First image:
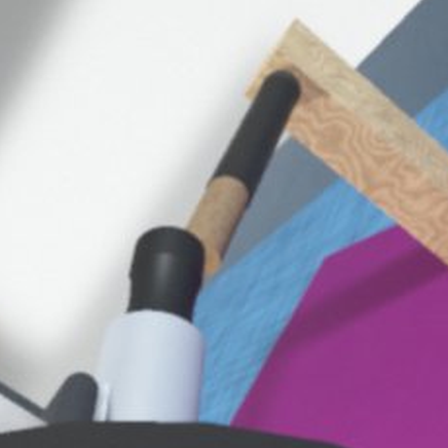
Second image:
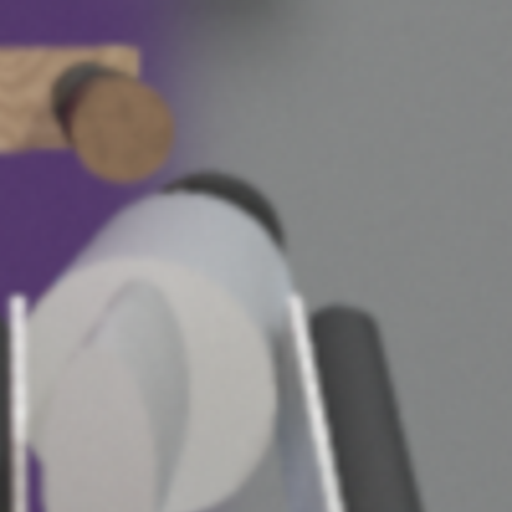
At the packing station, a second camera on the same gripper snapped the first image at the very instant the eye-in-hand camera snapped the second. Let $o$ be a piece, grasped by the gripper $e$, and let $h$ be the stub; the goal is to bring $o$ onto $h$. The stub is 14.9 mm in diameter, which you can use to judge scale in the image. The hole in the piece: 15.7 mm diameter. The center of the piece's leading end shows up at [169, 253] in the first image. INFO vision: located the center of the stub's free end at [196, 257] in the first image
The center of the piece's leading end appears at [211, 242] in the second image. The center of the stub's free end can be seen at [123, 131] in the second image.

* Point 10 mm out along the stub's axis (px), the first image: [186, 278]
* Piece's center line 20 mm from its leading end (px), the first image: [160, 311]
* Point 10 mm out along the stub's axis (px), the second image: [128, 135]
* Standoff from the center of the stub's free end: 19 mm
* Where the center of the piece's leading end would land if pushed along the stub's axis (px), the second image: [193, 223]
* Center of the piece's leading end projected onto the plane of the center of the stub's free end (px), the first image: [193, 209]
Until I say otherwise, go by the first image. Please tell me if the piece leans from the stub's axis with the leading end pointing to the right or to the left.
Left
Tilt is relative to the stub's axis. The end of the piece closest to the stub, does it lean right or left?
It leans left.
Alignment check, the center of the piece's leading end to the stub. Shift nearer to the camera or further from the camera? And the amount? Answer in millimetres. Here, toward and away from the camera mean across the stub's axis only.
15 mm further
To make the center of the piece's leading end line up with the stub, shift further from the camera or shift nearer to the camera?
Further
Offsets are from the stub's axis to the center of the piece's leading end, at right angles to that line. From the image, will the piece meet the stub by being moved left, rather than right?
No
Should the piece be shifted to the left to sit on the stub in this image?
No
